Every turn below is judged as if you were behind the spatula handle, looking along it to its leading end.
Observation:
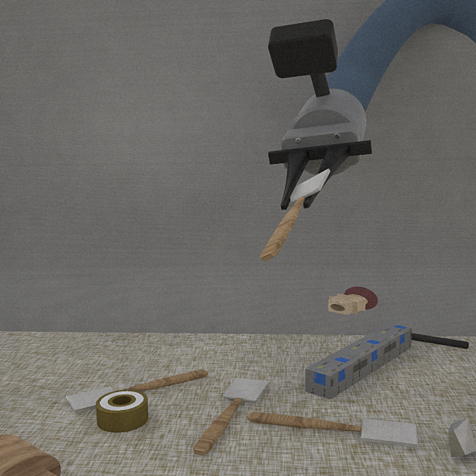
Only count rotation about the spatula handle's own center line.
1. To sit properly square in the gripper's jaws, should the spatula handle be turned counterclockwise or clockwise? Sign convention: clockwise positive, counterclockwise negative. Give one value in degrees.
-24

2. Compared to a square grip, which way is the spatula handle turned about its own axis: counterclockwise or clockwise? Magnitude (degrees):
24 deg clockwise
